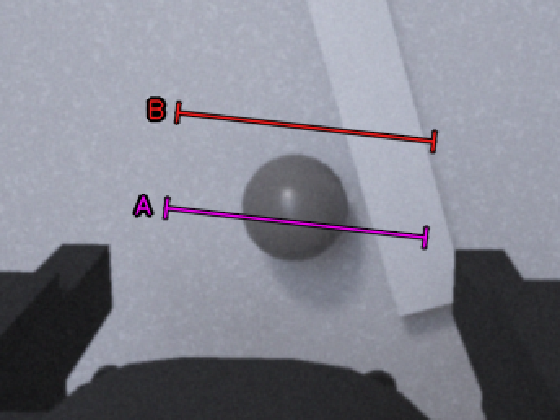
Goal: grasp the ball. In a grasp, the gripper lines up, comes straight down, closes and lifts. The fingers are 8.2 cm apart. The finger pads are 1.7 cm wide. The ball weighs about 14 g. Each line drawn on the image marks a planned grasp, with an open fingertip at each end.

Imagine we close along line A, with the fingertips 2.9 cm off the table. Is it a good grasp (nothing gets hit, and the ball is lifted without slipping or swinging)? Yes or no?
No
